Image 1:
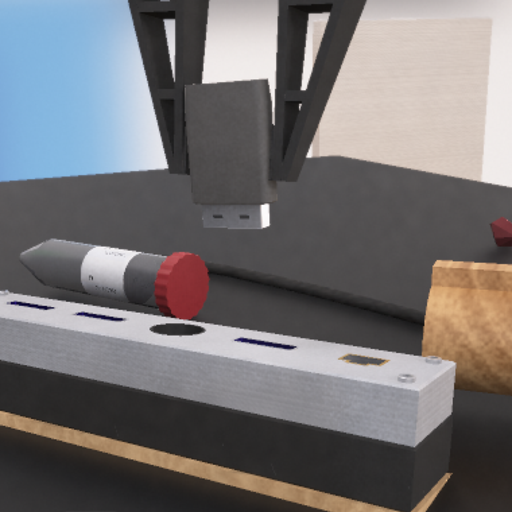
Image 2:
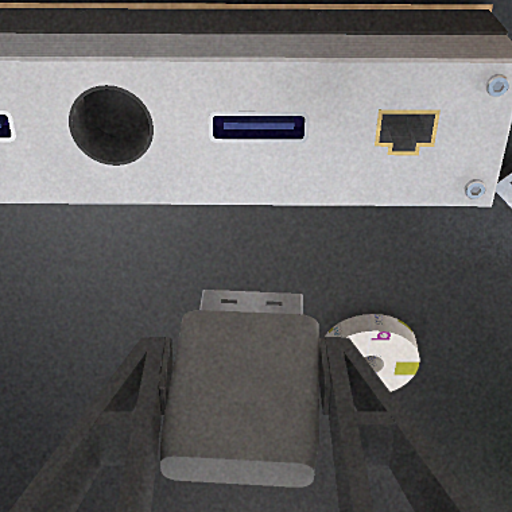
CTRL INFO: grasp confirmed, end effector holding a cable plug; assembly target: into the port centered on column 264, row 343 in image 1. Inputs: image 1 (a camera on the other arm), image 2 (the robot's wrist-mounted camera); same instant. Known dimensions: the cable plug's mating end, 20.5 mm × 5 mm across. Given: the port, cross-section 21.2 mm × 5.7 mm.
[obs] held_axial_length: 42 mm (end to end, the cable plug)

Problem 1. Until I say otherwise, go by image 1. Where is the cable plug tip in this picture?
(236, 226)
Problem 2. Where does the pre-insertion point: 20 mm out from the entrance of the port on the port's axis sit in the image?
(267, 283)
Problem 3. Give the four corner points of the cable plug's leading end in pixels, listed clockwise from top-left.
(202, 227), (211, 224), (270, 225), (262, 229)
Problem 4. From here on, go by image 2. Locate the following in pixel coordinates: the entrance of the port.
(258, 127)
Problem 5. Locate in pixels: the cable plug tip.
(252, 299)
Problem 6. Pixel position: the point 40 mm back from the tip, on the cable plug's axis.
(237, 463)
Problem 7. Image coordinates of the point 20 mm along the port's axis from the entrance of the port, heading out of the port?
(258, 167)
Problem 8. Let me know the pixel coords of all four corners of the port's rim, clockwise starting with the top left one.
(212, 115), (305, 115), (303, 139), (213, 138)
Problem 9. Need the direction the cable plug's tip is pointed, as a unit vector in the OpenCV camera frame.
[0.07, -0.70, 0.71]
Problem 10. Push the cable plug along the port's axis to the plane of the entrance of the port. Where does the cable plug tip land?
(253, 204)
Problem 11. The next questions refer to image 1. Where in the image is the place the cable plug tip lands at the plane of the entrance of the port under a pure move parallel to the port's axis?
(231, 355)
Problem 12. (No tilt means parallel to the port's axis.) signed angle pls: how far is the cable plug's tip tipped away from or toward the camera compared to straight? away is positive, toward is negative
+4.3°
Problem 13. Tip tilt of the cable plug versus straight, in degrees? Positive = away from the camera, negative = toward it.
+4.3°
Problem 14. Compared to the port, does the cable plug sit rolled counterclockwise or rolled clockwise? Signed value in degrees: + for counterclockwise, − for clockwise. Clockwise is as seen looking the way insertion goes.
0.0
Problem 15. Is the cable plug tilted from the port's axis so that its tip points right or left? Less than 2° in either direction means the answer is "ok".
right
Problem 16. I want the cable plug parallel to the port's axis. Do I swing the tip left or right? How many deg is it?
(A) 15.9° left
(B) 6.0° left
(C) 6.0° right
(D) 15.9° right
B
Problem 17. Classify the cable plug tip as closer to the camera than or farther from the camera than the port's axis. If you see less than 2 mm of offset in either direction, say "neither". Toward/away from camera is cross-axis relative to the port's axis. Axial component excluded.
closer
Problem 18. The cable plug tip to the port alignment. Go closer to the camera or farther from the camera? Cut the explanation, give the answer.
farther
